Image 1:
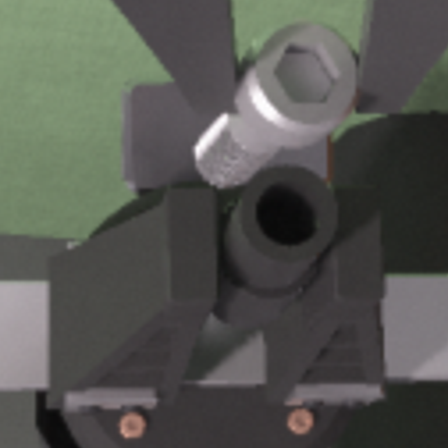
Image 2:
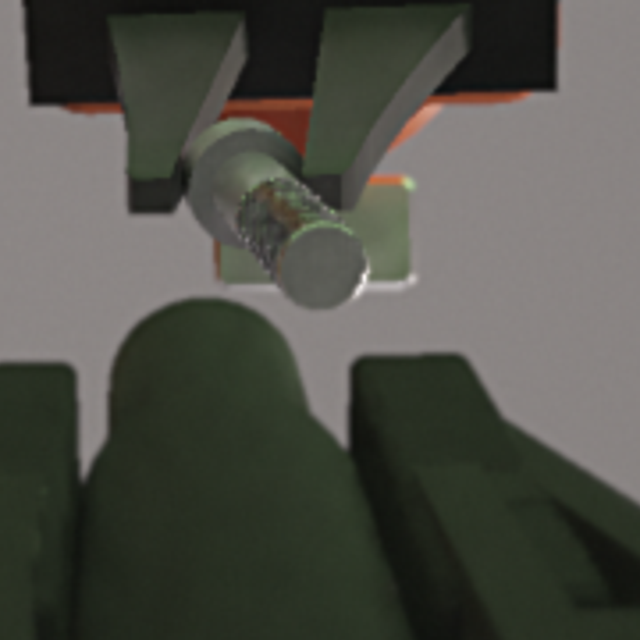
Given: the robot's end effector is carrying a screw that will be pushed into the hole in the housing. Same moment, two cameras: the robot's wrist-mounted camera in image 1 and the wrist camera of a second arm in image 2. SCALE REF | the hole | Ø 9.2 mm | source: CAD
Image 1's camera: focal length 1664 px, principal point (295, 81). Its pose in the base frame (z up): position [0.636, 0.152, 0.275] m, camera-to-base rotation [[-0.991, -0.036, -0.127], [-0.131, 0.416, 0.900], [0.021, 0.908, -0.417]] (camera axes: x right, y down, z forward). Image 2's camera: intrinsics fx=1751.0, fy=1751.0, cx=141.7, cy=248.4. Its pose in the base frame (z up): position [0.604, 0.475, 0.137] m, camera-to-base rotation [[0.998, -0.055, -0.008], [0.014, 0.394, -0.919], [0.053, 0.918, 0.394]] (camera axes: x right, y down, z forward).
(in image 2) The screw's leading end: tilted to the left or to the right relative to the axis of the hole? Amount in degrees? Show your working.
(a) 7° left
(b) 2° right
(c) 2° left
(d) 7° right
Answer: Leading end at (323, 268)
30 mm back along its center line: (253, 193)
If it were straight, that would be at (291, 189)
The difference has a component of 37.7 px to the left
At about 10.07 px/mm, that's 37.7 / 10.07 = 3.7 mm
Its tail end leans asin(3.7 / 30) = 7° that way, so its leading end points to the right
=> d
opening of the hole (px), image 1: (288, 213)
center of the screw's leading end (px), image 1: (224, 157)
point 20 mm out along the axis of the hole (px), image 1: (309, 181)
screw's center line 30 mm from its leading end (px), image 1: (285, 95)
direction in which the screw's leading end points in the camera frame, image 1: [-0.26, 0.26, 0.93]
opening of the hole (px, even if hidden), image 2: (204, 389)
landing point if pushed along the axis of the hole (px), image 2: (357, 351)
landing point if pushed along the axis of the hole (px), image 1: (209, 195)

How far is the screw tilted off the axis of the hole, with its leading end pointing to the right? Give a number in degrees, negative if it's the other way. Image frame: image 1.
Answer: -7

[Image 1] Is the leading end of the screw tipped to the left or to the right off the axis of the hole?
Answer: left

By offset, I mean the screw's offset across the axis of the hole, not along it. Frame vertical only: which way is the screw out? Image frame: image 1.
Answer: Toward the top
